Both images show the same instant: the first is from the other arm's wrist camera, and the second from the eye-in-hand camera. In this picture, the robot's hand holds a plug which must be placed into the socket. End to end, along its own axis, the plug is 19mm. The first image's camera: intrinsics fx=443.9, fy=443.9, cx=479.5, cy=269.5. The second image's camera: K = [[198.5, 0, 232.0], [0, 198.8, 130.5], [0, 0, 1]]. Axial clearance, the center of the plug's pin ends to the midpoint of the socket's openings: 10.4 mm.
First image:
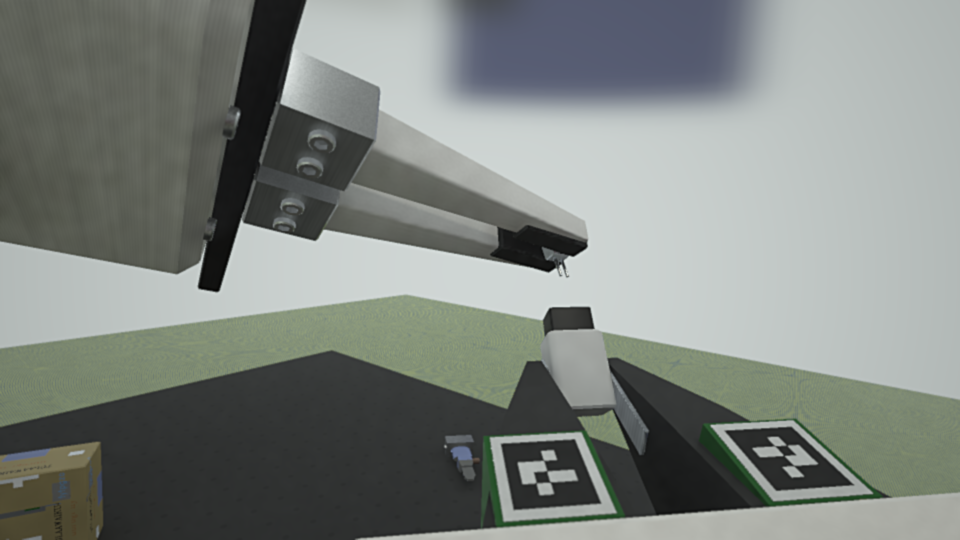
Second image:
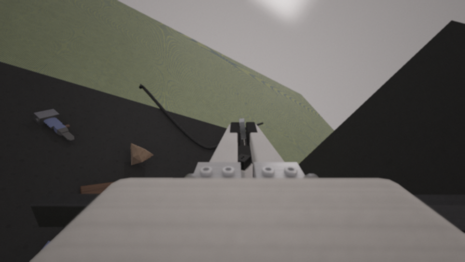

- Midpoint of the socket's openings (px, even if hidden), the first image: [565, 312]
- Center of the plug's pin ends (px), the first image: [564, 276]
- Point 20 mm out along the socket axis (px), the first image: [555, 248]
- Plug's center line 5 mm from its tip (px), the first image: [558, 260]
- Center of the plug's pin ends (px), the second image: [244, 144]
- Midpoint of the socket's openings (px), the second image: [242, 157]
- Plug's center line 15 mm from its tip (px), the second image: [242, 125]
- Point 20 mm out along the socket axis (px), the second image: [242, 132]
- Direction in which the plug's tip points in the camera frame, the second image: [0.13, 0.90, 0.43]
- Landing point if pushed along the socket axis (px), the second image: [244, 157]
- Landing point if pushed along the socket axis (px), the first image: [570, 310]

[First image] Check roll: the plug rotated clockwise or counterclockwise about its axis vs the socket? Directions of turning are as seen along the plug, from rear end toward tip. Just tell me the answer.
Counterclockwise

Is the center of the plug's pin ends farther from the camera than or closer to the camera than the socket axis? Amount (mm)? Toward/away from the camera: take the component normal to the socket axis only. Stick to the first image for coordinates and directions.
Closer, 1 mm

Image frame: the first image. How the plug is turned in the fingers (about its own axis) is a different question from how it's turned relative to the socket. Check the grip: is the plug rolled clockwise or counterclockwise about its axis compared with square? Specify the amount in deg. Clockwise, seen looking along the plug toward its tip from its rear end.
Can't tell exactly from this view: probably between 5° clockwise and 31° counterclockwise. A closer look or another angle would help.

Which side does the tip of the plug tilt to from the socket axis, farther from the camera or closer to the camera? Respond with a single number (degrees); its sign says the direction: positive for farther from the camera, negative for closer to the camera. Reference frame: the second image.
6
